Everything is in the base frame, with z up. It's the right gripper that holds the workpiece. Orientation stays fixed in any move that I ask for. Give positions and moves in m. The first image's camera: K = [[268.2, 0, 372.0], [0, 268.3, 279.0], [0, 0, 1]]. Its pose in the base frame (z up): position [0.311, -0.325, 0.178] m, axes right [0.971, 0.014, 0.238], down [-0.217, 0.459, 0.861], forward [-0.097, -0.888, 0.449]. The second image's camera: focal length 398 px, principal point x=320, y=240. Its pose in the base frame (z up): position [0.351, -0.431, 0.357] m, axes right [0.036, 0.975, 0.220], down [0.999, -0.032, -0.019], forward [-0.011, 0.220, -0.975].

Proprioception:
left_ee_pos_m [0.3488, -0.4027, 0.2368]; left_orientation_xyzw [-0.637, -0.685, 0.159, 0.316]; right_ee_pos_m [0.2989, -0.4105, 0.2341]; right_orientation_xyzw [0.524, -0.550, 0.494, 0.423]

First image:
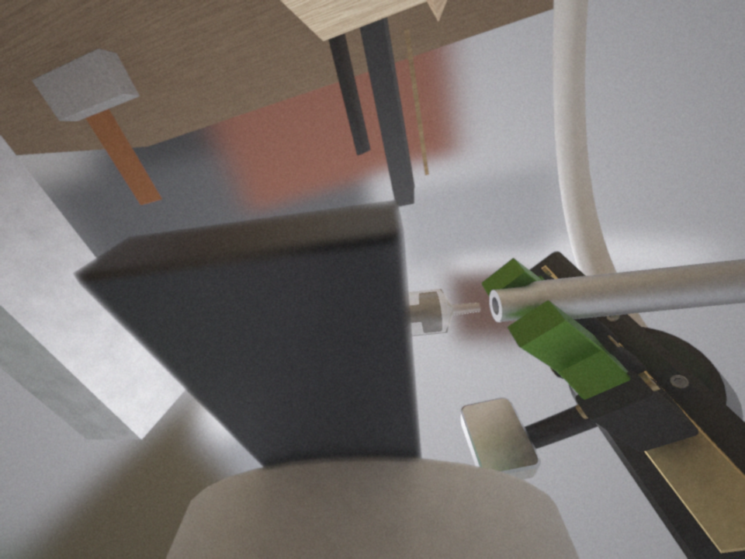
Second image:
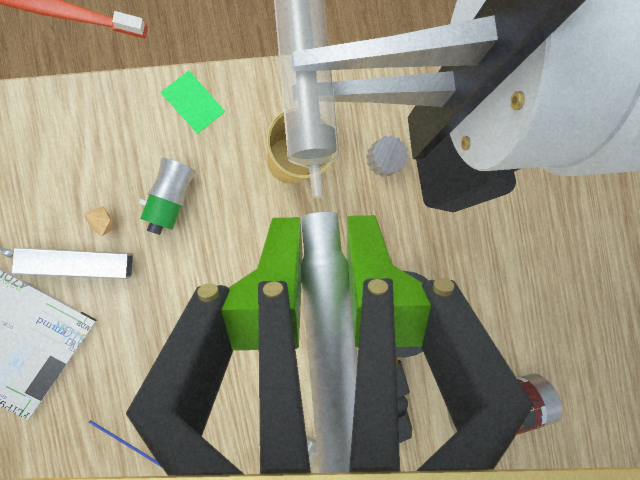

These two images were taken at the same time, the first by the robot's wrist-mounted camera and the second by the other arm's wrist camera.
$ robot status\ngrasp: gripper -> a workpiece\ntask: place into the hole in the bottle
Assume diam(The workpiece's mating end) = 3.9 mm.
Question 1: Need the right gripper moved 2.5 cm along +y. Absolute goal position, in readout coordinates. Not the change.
[0.2989, -0.3855, 0.2341]
